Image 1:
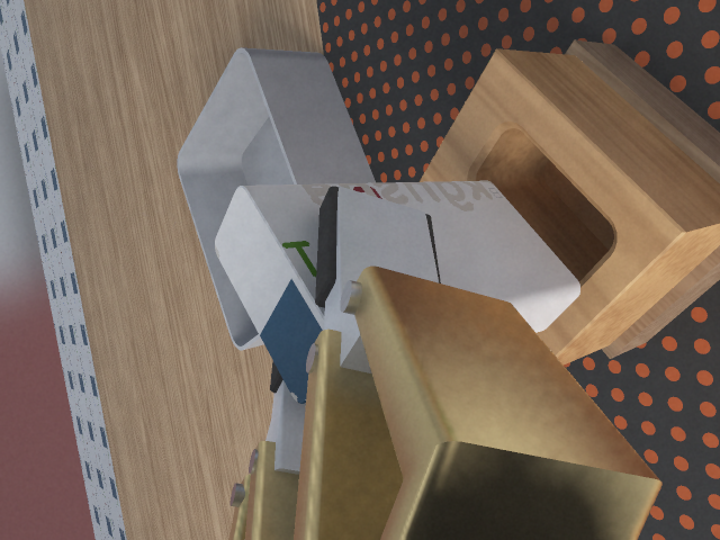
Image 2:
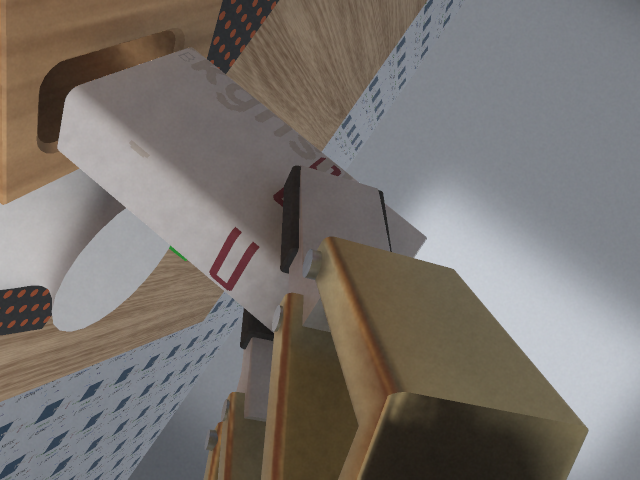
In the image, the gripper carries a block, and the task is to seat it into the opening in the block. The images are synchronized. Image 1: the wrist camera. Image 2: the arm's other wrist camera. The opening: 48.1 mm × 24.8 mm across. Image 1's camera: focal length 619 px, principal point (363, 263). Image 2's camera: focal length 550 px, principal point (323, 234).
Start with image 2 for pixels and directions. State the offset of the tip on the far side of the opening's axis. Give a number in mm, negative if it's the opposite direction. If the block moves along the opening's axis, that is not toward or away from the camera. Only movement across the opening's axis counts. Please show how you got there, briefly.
Image 2: tip at (130, 95), opening at (117, 88)
Image 1: tip at (512, 254), opening at (534, 206)
Let g be the gap along the axis, d the offset away from image 2's camera, and s the offset downward in image 2
s ≈ -0.3 mm
In image 2 it looks 3.4 mm out along the axis: 0.85 g + 0.53 d = 3.4
In image 1 it looks 12.1 mm across the axis (down is positive): -1.0 d + 0.05 s = 12.1
Solving: g = 11.6 mm, d = -12.1 mm
=> -12.1
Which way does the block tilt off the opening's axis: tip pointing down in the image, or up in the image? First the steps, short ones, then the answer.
Tip at (130, 95)
30 mm back along its center line: (220, 170)
If it were straight, that would be at (222, 163)
The difference has a component of 7.4 px down in the image
At about 4.05 px/mm, that's 7.4 / 4.05 = 1.8 mm
Its back end leans asin(1.8 / 30) = 3° that way, so its tip points up in the image
=> Up
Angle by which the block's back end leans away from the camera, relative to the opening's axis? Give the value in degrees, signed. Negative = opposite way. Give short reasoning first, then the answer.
If it were straight, the block would be seen about 59° from end-on
It's seen about 62° from end-on
Its back end leans 62 - 59 = 3° farther from the camera, so its tip points closer to the camera
=> 3
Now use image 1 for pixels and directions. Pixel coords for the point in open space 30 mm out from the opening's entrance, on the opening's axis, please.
(463, 218)
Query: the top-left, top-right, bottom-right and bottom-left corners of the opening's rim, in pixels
(506, 120), (618, 236), (562, 296), (466, 182)
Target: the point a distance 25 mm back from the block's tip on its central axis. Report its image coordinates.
(454, 262)
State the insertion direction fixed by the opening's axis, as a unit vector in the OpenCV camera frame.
[0.78, -0.15, 0.60]
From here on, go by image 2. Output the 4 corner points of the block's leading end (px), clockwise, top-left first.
(65, 88), (196, 44), (176, 100), (54, 154)
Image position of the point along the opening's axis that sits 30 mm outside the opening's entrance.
(201, 149)
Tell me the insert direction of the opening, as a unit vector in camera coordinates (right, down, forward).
[-0.80, -0.58, 0.13]
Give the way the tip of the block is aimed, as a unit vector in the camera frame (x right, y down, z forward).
[-0.77, -0.63, 0.08]
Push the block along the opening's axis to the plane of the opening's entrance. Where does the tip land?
(95, 70)
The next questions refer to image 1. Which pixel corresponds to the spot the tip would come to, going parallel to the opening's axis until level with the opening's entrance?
(537, 248)
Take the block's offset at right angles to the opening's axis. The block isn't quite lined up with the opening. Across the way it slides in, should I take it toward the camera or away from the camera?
toward
